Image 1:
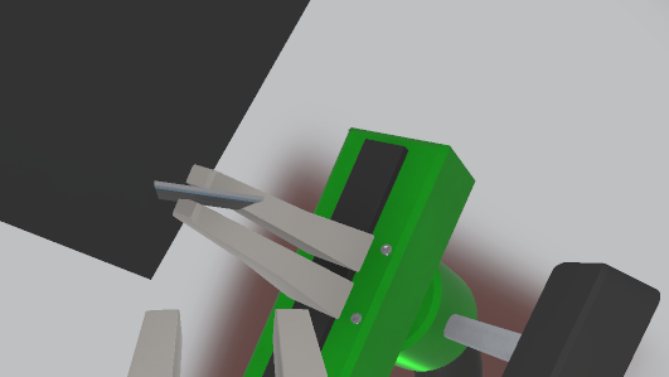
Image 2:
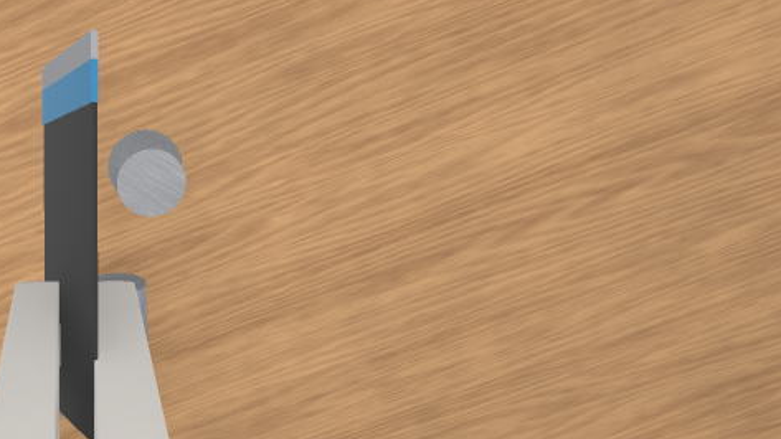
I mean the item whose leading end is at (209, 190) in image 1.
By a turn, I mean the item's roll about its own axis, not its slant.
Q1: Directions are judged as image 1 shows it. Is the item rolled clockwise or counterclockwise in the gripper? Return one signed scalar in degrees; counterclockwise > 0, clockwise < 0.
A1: 16

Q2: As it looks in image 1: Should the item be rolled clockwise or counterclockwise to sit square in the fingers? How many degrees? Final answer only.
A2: 16° clockwise

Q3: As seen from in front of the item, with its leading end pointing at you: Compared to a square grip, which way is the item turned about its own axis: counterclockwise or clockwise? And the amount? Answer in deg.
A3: 16° counterclockwise
